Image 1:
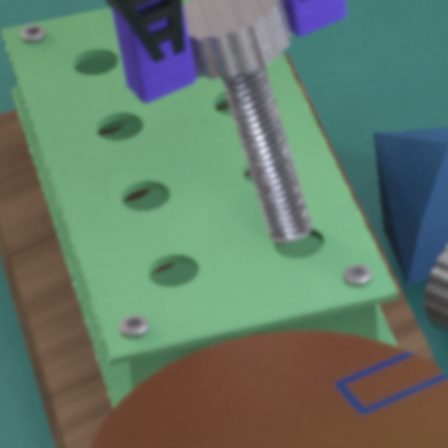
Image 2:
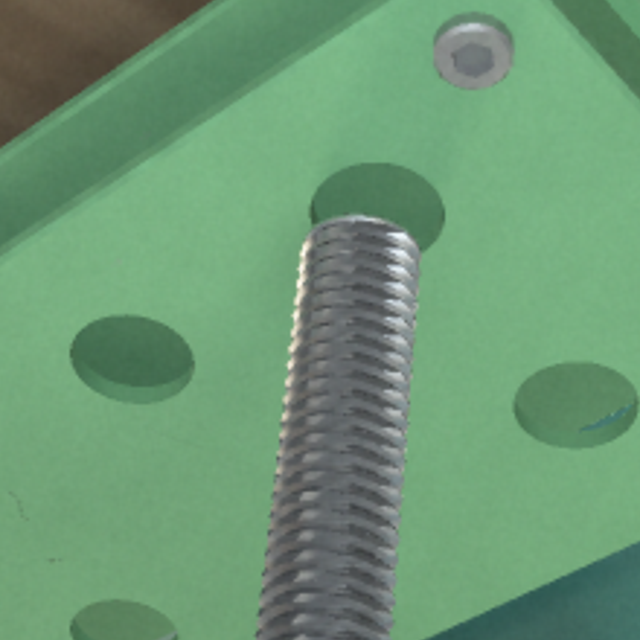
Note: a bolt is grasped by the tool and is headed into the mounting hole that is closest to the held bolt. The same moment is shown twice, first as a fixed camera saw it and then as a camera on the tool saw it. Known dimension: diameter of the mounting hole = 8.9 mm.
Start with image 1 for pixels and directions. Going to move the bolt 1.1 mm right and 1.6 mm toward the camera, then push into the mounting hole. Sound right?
Not yet. Tilt the bolt's rear end 10 degrees right and 8 degrees toward the camera, pivoting on its leading end. Then make that move, and slide it straight in.
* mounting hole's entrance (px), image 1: x=298, y=242
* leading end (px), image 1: x=291, y=231
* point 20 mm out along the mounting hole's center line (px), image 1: x=290, y=150
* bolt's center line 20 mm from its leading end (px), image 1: x=261, y=134
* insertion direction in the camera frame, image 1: [0.03, 0.81, 0.58]
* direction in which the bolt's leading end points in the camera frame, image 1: [0.22, 0.85, 0.47]
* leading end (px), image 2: x=362, y=246
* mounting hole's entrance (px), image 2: x=377, y=214
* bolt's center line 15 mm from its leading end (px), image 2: x=342, y=446
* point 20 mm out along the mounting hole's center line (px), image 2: x=363, y=440
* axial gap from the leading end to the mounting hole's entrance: 1.2 mm
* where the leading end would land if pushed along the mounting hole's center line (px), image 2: x=363, y=234
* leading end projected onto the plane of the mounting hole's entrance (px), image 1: x=292, y=237

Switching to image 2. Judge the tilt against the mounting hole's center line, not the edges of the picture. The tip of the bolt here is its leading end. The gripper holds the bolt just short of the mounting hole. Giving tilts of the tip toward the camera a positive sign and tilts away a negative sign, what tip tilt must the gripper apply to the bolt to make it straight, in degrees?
-13°
